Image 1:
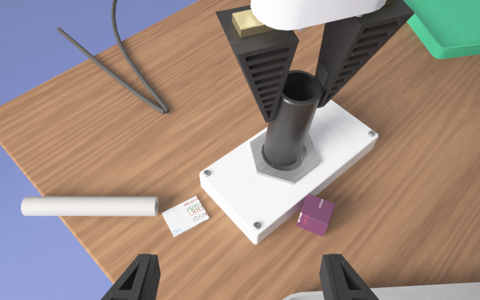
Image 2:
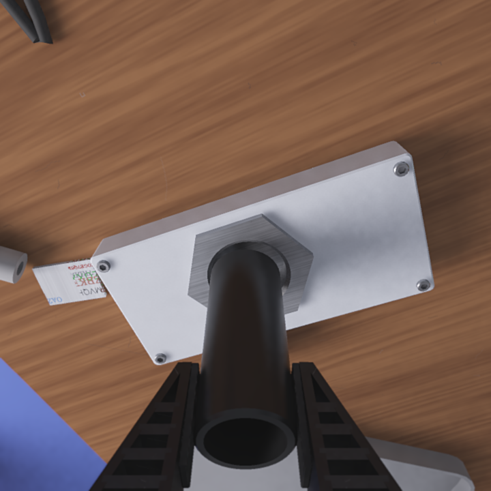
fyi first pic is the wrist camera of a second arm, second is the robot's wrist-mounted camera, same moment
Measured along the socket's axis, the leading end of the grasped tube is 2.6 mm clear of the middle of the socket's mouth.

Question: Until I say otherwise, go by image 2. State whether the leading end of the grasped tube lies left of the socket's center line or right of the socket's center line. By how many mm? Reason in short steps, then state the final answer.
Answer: Tip at [245, 277], socket at [249, 276]
Gap along the axis ≈ 2.6 mm
Pushed straight in, it lands at [245, 274]
Its miss has a component of 3.5 px left
Scale that way ≈ 2.13 px/mm
Offset = 3.5 / 2.13 = 1.6 mm
Answer: Left, 1.6 mm
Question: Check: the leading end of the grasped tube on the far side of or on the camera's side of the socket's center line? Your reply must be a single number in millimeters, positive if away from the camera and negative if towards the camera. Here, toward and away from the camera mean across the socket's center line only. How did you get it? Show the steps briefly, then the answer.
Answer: Image 2: tip at [245, 277], socket at [249, 276]
Image 1: tip at [282, 149], socket at [284, 152]
Let g be the gap along the axis, d the offset away from image 2's camera, and s the offset to the right in image 2
s ≈ -1.6 mm
In image 2 it looks 0.6 mm out along the axis: 0.55 g + 0.83 d + 0.01 s = 0.6
In image 1 it looks 1.5 mm out along the axis: 0.6 g - 0.67 d + 0.44 s = 1.5
Solving: g = 2.6 mm, d = -1.0 mm
Answer: -1.0
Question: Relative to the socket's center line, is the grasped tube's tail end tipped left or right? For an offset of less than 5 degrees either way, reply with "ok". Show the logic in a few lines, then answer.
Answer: Tip at [245, 277]
50 mm back along its center line: [245, 363]
If it were straight, that would be at [245, 355]
The difference has a component of 0.1 px left
At about 2.76 px/mm, that's 0.1 / 2.76 = 0.0 mm
Its tail end leans asin(0.0 / 50) = 0° that way
Answer: ok
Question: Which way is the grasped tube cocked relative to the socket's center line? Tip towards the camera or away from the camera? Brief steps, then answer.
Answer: If it were straight, the grasped tube would be seen about 34° from end-on
It's seen about 38° from end-on
Its tail end leans 38 - 34 = 4° away from the camera, so its tip points towards the camera
Answer: Towards
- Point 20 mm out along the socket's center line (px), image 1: [286, 137]
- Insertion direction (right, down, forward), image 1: [-0.01, 0.60, 0.80]
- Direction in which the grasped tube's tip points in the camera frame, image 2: [0.00, -0.56, 0.83]
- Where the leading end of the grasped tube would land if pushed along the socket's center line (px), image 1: [282, 151]
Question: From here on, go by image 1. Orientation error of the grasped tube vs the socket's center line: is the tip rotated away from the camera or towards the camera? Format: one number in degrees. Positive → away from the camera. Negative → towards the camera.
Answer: +4
